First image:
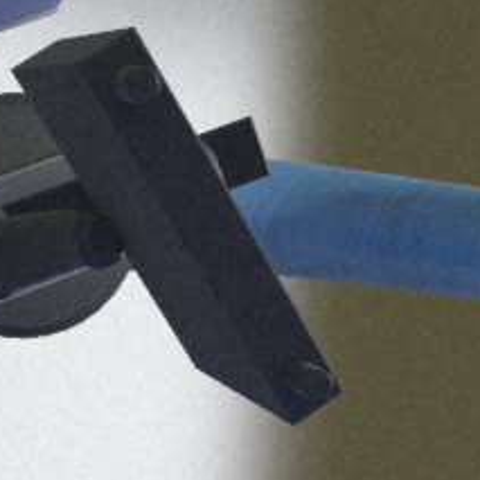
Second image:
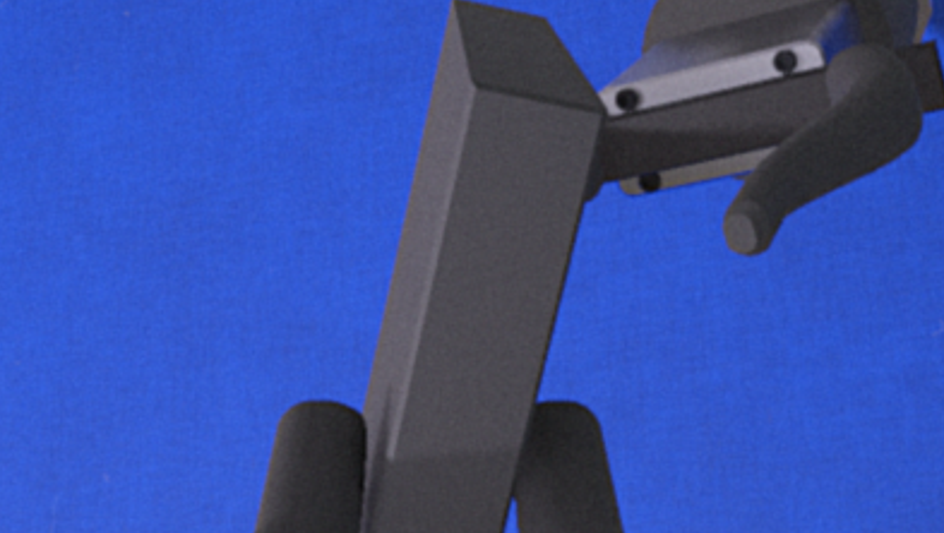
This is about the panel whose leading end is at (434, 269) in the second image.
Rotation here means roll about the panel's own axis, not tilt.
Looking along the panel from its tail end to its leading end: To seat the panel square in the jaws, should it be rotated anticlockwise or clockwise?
Anticlockwise

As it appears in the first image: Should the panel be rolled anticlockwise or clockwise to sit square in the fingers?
Clockwise

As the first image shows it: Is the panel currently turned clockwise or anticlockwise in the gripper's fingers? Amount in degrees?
12° anticlockwise
